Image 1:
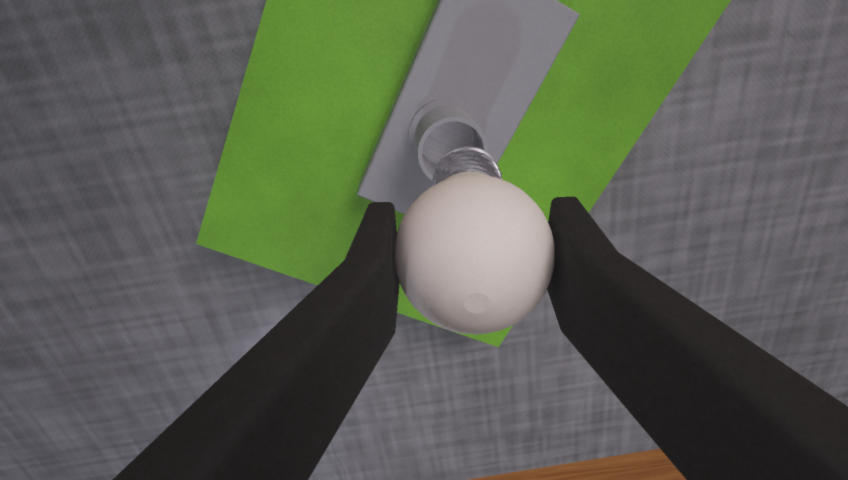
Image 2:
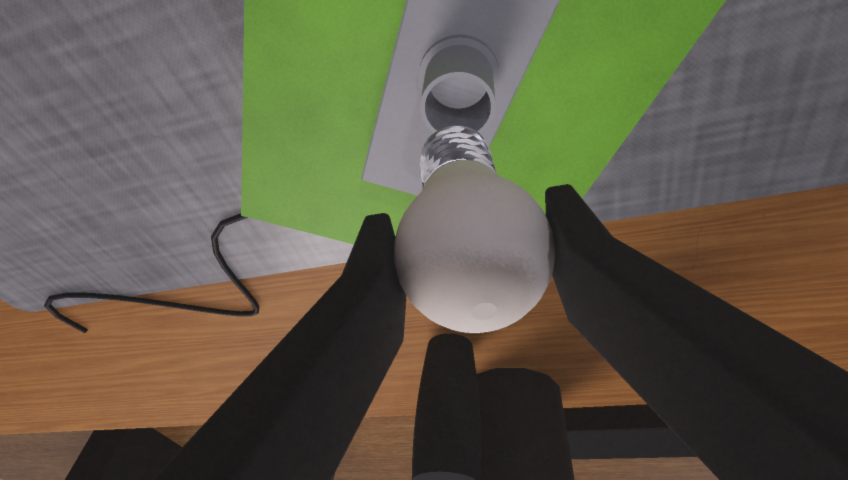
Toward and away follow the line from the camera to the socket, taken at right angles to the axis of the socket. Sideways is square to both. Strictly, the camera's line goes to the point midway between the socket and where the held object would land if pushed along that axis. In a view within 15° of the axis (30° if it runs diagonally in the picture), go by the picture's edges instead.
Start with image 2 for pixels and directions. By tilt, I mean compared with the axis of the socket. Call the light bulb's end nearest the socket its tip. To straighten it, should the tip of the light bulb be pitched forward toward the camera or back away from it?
The tip should be pitched forward toward the camera.

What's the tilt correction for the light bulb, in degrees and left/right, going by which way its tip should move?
6° right
